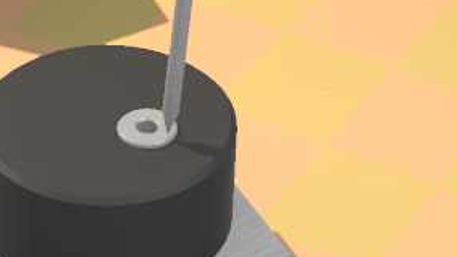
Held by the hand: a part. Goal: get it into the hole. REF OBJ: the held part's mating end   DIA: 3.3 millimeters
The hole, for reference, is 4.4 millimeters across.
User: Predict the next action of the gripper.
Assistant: Swing the part's rear end 4° left and 6° to the near side, pivoting on its tip. Shift the part 4.2 mm left and 2.8 mm to the far side. Then guide it straight in.
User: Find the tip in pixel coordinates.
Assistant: (168, 132)
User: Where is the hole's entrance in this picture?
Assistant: (147, 125)
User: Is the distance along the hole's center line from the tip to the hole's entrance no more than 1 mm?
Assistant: Yes
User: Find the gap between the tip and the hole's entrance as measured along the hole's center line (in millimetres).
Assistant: 0.6 mm
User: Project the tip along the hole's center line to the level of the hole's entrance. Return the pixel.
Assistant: (167, 134)
